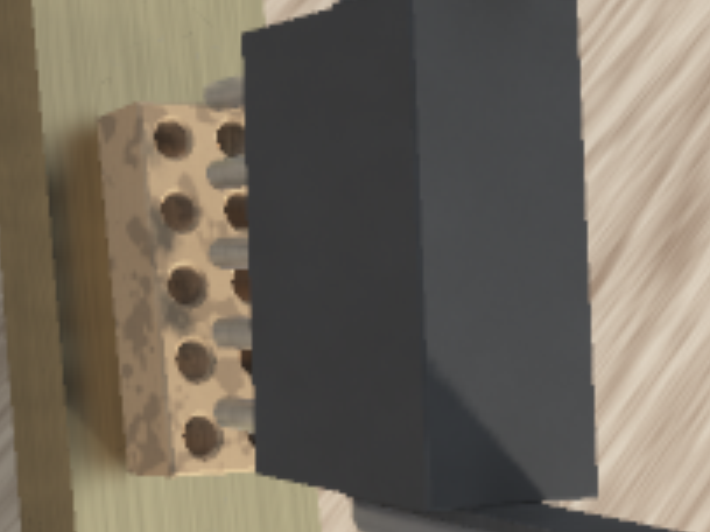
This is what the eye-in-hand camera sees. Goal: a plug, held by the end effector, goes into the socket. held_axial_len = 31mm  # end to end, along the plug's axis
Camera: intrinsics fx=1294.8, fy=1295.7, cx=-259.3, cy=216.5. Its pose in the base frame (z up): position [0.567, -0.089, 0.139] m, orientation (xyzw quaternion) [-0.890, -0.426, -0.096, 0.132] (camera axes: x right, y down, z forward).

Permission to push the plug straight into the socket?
No. Swing the plug's rear end 6° up in the image, pivoting on its leading end. Move the plug 0.003 m down in the image and 0.001 m away from the camera. Then push it straight in.
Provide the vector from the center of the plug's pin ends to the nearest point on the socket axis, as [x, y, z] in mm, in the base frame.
[2.6, -0.6, 0.0]
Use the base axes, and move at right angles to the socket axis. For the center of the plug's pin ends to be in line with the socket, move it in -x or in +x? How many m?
+x, 0.003 m
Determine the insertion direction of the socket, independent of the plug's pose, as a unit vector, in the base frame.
[0.00, 0.00, -1.00]
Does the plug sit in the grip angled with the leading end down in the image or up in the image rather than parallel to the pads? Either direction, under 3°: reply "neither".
neither
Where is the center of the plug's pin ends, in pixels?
(255, 252)
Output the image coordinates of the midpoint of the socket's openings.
(219, 283)
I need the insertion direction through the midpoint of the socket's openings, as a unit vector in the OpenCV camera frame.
[-0.28, 0.15, 0.95]
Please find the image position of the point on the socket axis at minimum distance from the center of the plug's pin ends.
(267, 276)
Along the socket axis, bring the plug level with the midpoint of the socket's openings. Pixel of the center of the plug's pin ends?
(208, 261)
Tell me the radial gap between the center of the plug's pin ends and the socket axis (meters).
0.003 m
